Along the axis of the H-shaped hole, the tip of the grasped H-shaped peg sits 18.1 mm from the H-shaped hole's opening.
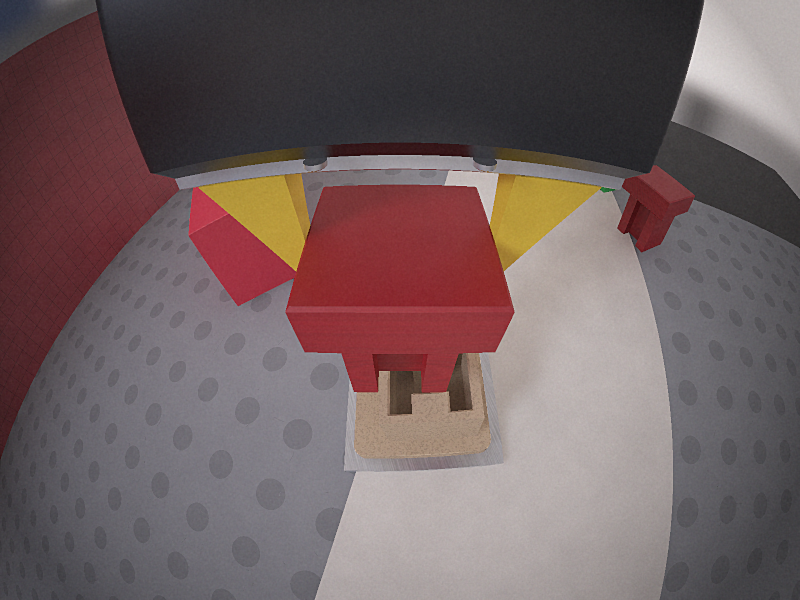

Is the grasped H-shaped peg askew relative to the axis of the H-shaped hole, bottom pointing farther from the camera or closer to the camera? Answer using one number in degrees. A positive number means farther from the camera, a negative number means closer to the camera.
1
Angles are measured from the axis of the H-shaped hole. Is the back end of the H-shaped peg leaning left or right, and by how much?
Right, 6°
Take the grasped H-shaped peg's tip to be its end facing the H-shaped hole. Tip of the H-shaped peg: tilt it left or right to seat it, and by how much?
Right by 6°
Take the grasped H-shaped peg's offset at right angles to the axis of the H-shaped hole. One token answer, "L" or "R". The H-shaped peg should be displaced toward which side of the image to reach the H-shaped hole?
R
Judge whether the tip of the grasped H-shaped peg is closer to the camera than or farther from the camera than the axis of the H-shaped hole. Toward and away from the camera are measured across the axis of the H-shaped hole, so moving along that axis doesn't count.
farther
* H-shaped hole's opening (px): (429, 374)
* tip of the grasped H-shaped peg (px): (400, 352)
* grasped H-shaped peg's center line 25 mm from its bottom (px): (400, 320)
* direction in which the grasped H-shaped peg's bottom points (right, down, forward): [0.00, 0.62, 0.78]
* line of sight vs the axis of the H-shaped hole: 25 degrees
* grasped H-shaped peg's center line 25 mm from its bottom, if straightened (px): (392, 320)
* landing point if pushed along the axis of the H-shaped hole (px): (404, 370)
